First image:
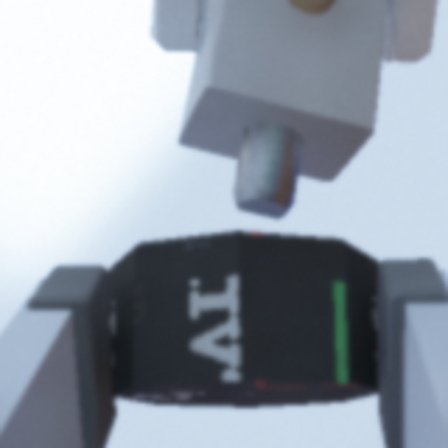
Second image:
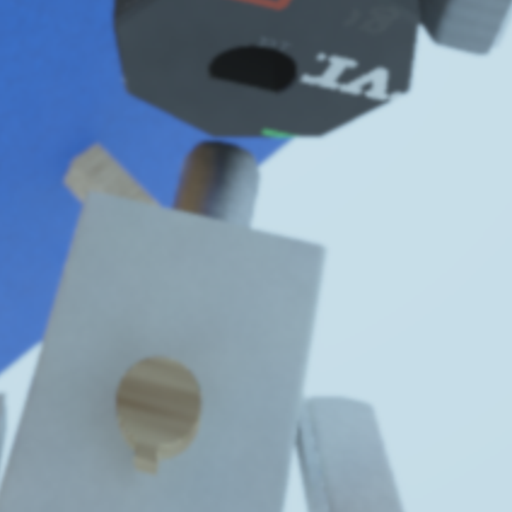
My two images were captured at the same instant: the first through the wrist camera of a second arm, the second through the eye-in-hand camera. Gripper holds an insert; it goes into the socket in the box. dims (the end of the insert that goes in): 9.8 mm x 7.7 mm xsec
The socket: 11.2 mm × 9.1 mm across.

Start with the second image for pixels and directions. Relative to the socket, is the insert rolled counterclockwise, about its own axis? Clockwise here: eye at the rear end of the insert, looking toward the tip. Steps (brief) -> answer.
Across its tip, its midline runs from (194, 148) to (255, 161)
Matched to the socket, that would run from (196, 144) to (254, 165)
So it's rolled about 17° counterclockwise
So: yes

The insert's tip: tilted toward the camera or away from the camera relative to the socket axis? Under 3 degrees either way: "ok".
toward

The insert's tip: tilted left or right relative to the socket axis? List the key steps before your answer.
Tip at (225, 154)
30 mm back along its center line: (168, 401)
If it were straight, that would be at (221, 400)
The difference has a component of 53.6 px left
At about 9.26 px/mm, that's 53.6 / 9.26 = 5.8 mm
Its rear end leans asin(5.8 / 30) = 11° that way, so its tip points right
So: right

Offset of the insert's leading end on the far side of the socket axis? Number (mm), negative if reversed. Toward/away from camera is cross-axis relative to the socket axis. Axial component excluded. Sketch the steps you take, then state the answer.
The second image: tip at (225, 154), socket at (253, 72)
The first image: tip at (261, 210), socket at (249, 265)
Let g be the gap along the axis, d the offset away from the second image's camera, and s the offset to the right in the second image
s ≈ -3.4 mm
In the second image it looks 10.2 mm out along the axis: 0.82 g + 0.57 d + 0.01 s = 10.2
In the first image it looks 8.5 mm out along the axis: 0.98 g - 0.2 d + 0.07 s = 8.5
Solving: g = 9.7 mm, d = 4.0 mm
So: 4.0
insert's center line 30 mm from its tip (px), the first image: (286, 46)
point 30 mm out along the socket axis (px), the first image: (247, 76)
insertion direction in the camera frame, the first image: [0.02, 0.96, -0.29]
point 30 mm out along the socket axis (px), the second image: (253, 298)
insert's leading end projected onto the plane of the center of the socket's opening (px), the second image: (226, 89)
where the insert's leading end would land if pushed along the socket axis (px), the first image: (262, 271)

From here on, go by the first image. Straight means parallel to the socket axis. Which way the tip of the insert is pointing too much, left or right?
It points too much to the left.

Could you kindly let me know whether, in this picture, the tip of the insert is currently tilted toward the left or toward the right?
The tip is tilted toward the left.

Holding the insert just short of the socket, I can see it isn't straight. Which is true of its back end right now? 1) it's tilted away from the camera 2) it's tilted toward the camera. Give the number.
1

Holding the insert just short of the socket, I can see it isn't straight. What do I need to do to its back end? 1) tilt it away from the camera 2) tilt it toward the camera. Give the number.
2
